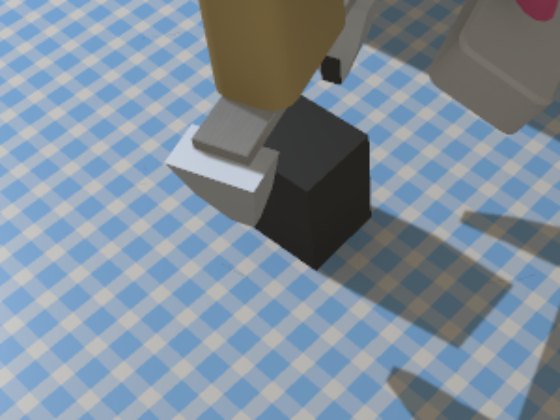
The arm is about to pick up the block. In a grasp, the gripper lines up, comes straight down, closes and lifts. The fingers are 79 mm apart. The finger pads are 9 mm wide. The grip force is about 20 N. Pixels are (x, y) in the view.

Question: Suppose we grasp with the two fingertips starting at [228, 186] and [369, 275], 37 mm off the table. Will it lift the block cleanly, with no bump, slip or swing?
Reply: No
